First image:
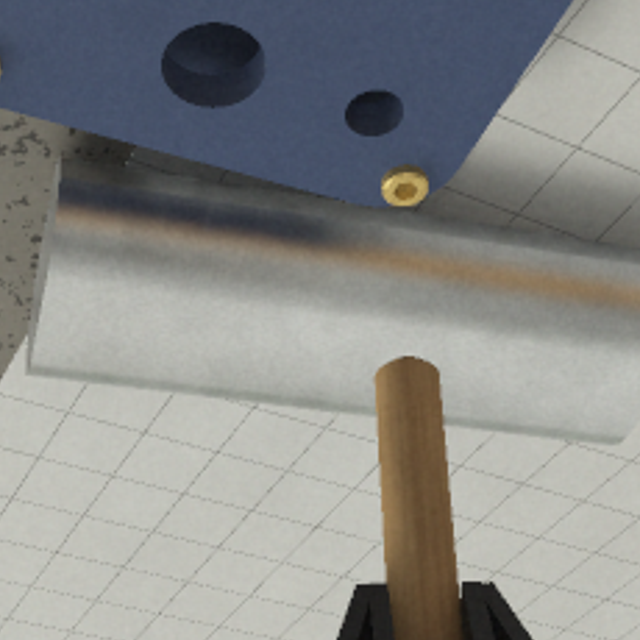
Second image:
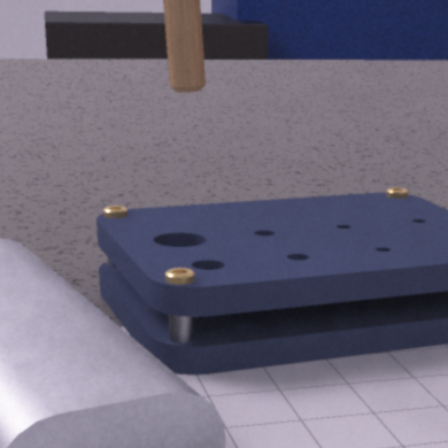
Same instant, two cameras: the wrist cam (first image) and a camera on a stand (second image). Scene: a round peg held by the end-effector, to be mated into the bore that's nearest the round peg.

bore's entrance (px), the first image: [374, 113]
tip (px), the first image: [406, 369]
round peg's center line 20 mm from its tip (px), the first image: [418, 533]
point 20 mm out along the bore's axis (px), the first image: [392, 232]
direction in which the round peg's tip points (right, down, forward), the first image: [0.01, -0.81, 0.59]
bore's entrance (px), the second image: [208, 264]
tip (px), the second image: [188, 91]
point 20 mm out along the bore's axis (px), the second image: [208, 168]
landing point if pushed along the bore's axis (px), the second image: [189, 269]
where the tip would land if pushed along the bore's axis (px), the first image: [373, 146]
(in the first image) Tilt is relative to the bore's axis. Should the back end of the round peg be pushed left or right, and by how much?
Right, 3°
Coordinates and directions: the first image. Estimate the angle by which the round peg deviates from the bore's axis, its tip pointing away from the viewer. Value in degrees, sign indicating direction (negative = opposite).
-2
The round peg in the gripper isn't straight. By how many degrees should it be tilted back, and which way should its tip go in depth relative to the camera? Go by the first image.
2°, tip away from the camera
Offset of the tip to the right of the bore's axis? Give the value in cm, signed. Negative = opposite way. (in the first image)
-0.1
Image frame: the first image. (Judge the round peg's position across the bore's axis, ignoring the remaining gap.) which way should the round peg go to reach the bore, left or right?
right
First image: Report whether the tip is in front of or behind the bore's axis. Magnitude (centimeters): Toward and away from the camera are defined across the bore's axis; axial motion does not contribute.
0.5 cm behind
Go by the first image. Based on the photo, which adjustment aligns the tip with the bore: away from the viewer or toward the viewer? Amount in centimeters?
0.5 cm toward
